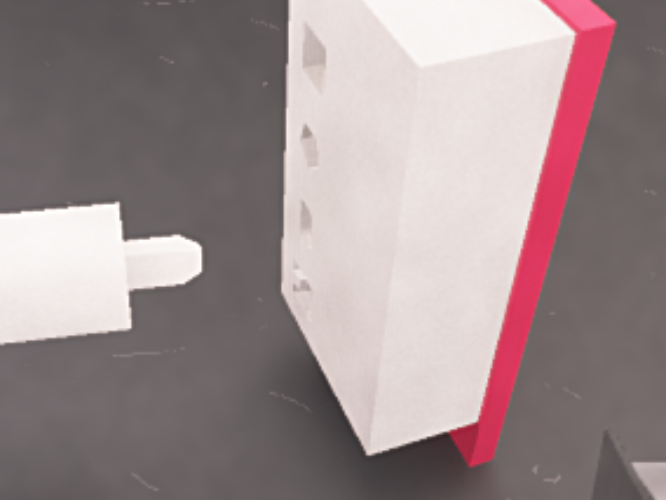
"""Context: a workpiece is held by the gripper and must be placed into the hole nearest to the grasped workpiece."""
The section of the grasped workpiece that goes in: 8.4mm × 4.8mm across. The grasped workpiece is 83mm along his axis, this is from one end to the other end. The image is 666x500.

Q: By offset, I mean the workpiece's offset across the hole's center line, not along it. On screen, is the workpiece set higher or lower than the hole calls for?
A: lower
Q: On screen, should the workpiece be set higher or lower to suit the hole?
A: higher
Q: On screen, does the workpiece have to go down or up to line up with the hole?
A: Up
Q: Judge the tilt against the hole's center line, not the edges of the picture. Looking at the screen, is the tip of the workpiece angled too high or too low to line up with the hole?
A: Too low
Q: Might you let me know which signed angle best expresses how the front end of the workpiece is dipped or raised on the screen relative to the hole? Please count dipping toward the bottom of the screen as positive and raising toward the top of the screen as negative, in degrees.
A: +8°
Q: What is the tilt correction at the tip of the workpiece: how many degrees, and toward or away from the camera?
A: 6° away from the camera
